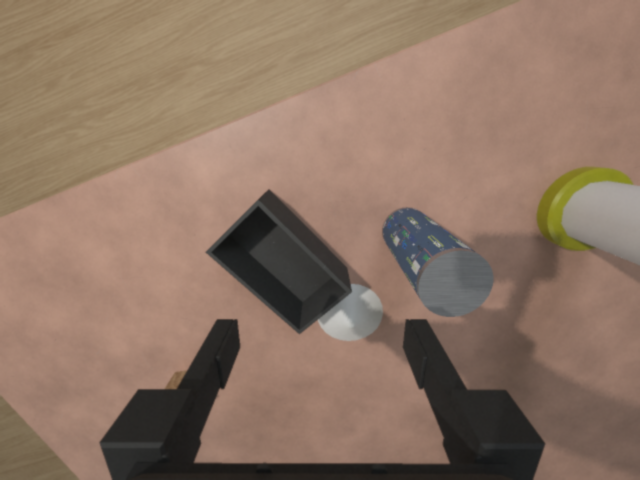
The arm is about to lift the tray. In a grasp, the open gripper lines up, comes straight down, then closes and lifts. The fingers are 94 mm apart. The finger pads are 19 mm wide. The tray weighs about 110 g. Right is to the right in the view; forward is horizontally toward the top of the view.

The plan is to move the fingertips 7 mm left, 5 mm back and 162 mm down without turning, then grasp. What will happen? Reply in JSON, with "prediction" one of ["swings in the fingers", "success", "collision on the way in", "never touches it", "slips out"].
{"prediction": "success"}

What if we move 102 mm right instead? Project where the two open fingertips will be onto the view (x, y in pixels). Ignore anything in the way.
[417, 333] and [582, 333]

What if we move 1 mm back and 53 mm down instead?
[258, 289] and [384, 289]
